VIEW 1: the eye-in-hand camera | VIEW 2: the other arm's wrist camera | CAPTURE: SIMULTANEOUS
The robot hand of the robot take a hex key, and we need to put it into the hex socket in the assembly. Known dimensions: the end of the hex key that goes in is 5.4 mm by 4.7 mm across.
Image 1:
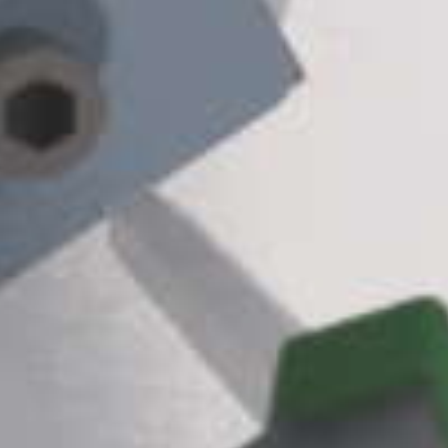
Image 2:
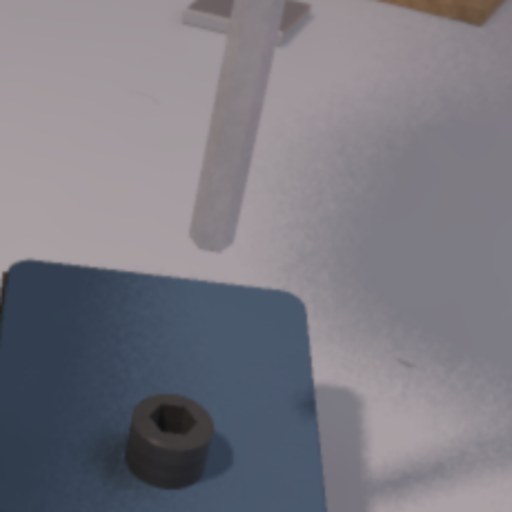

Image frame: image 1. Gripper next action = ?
Roll the hex key 5.9° counterclockwise, as seen from its back end. Then guide it straight in.
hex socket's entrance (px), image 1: [40, 114]
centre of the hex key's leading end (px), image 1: [143, 224]
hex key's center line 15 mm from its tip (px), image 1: [212, 298]
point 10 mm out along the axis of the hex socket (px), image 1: [71, 148]
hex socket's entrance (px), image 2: [173, 419]
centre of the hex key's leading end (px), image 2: [210, 241]
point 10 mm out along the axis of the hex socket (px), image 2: [185, 361]
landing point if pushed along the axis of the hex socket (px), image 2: [173, 419]
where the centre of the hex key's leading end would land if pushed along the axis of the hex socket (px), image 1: [41, 114]
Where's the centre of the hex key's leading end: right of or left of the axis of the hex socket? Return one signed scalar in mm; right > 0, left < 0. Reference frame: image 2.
0.0
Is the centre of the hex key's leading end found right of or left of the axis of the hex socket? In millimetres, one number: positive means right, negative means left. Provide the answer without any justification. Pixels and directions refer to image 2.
0.0
